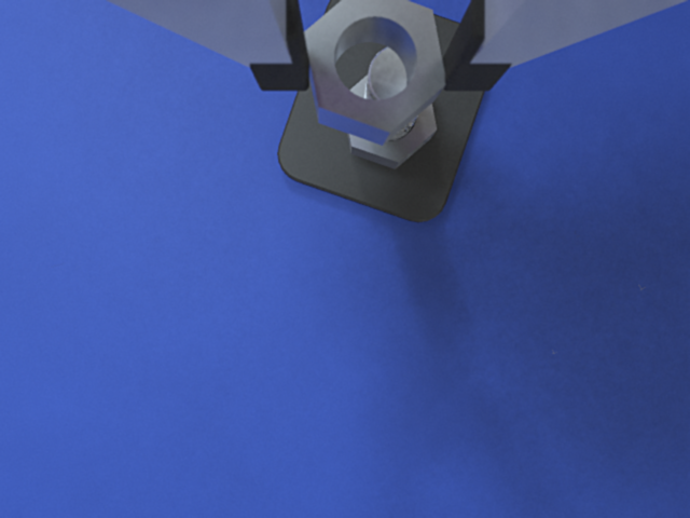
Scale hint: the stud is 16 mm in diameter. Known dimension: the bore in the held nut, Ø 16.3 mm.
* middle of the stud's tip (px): [400, 76]
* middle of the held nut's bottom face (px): [369, 79]
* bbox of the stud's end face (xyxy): [370, 45, 431, 106]
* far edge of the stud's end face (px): [407, 46]
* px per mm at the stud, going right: 4.3
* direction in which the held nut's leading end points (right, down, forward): [-0.05, 0.00, 1.00]
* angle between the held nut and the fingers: 3 degrees
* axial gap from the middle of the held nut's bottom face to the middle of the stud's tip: 9.9 mm
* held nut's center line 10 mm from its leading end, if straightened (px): [371, 64]
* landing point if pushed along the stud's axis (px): [367, 92]
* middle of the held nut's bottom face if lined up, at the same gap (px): [405, 62]
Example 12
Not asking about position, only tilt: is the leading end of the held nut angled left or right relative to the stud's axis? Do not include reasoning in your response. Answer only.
left
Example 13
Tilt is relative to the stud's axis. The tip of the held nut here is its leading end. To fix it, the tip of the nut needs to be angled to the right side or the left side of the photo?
It needs to be angled to the right side.
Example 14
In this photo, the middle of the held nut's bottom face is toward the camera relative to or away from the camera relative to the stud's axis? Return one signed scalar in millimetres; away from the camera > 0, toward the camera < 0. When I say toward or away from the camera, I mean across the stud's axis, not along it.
-5.4
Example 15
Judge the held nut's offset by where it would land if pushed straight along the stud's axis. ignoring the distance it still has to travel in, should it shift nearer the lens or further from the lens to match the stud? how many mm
further from the lens, 5.4 mm
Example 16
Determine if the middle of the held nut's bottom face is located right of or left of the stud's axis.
left
